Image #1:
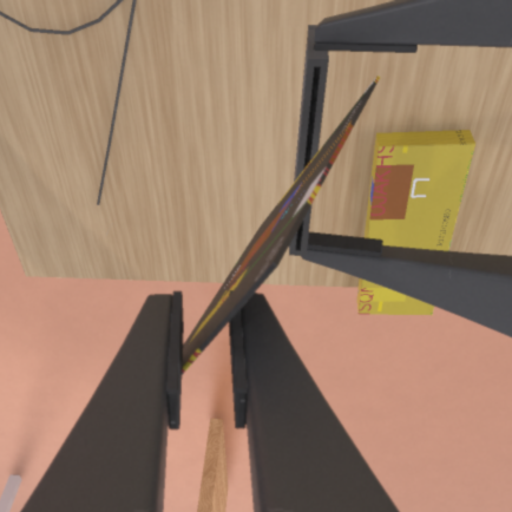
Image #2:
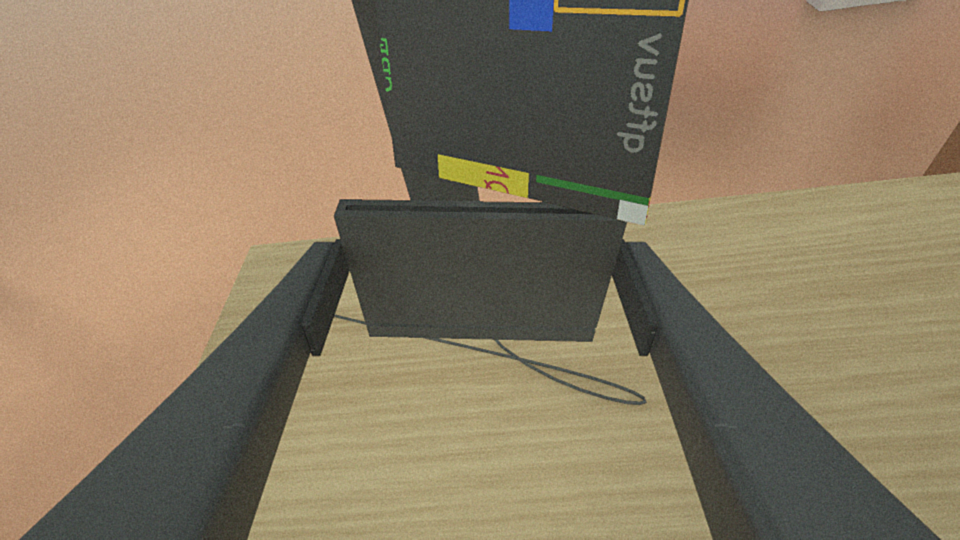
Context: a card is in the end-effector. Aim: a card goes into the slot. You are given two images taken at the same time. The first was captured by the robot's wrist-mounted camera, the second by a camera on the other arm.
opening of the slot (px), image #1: x=306, y=168
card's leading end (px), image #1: x=313, y=160
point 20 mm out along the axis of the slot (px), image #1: x=306, y=200
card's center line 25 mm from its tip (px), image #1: x=288, y=201
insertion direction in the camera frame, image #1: [0.14, -0.61, 0.78]
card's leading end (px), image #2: x=504, y=192
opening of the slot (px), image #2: x=479, y=209
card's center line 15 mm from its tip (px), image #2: x=504, y=112
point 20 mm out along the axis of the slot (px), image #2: x=479, y=119
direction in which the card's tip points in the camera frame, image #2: [0.02, 0.84, 0.54]
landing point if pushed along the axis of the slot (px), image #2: x=503, y=214
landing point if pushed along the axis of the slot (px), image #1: x=313, y=152
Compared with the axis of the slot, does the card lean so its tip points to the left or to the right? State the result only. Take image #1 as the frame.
right
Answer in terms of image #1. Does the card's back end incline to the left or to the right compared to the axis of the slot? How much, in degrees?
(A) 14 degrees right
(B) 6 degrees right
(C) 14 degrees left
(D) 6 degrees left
C
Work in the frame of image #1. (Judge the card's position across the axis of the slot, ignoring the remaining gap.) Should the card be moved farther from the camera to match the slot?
Yes
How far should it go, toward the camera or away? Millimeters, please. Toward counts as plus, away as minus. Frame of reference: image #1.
-4.6 mm
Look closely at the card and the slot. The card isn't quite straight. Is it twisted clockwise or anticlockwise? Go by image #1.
clockwise
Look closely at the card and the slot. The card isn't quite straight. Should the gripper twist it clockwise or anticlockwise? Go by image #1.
anticlockwise
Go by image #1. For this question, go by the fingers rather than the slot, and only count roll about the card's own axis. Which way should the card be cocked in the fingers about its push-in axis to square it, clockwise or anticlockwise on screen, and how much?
anticlockwise, 30°
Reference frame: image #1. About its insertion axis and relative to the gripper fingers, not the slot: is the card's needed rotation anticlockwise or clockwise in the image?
anticlockwise
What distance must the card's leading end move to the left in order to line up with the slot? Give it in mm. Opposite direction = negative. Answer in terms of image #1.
1.8
